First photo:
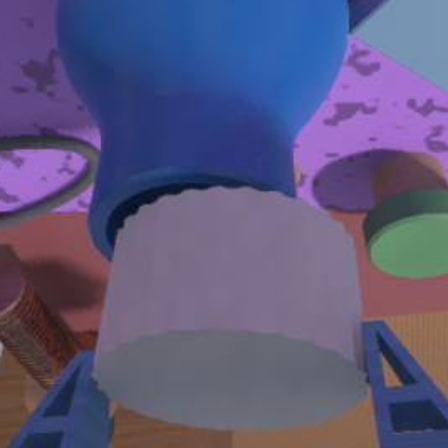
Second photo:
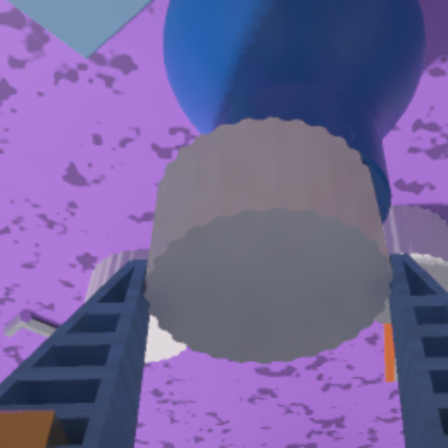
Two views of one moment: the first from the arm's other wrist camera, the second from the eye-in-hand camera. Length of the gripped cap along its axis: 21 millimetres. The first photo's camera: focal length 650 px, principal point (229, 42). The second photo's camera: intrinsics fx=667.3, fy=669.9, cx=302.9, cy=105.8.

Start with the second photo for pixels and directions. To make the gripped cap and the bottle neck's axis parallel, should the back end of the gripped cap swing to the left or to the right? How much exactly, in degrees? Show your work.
Leading end at (266, 201)
20 mm back along its center line: (270, 288)
If it were straight, that would be at (264, 290)
The difference has a component of 5.8 px to the right
At about 6.0 px/mm, that's 5.8 / 6.0 = 1.0 mm
Its back end leans asin(1.0 / 20) = 3° that way, so its leading end points to the left
So: Left, 3°
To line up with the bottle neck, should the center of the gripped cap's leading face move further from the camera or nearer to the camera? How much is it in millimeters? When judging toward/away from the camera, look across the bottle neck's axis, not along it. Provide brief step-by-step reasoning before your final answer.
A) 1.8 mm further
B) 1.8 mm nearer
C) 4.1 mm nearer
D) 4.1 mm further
The second photo: leading end at (266, 201), bottle neck at (299, 208)
The first photo: leading end at (235, 255), bottle neck at (193, 236)
Let g be the gap along the axis, d the offset away from the second photo's camera, and s the offset to the right in the second photo
s ≈ -6.4 mm
In the second photo it looks -1.4 mm out along the axis: 0.74 g + 0.67 d + 0.02 s = -1.4
In the first photo it looks 2.9 mm out along the axis: 0.85 g - 0.51 d + 0.14 s = 2.9
Solving: g = 2.0 mm, d = -4.1 mm
So: D
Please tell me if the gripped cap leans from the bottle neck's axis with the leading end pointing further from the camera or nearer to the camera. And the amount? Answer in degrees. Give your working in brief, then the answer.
Leading end at (266, 201)
20 mm back along its center line: (270, 288)
If it were straight, that would be at (264, 290)
The difference has a component of 1.8 px nearer to the camera
At about 3.63 px/mm, that's 1.8 / 3.63 = 0.5 mm
Its back end leans asin(0.5 / 20) = 1° that way, so its leading end points further from the camera
So: Further, 1°
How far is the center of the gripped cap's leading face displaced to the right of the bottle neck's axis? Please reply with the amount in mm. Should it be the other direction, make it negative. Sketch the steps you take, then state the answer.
Leading end at (266, 201), bottle neck at (299, 208)
Gap along the axis ≈ 2.0 mm
Pushed straight on, it lands at (266, 193)
Its miss has a component of 32.8 px to the left
Scale that way ≈ 5.14 px/mm
Offset = 32.8 / 5.14 = 6.4 mm
So: -6.4
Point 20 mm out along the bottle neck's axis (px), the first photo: (187, 355)
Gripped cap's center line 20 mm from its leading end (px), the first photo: (230, 378)
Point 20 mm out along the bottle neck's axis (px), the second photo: (302, 294)
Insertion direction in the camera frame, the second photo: [-0.03, -0.63, 0.78]
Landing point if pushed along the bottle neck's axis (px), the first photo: (234, 244)
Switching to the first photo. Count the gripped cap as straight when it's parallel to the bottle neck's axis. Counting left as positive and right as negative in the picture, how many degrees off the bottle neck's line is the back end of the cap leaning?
2°
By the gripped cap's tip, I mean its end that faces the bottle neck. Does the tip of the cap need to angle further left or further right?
Further left
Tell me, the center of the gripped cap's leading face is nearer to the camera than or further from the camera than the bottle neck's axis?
Further
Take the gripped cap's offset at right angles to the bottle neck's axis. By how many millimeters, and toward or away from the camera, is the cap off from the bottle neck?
2.5 mm away from the camera.
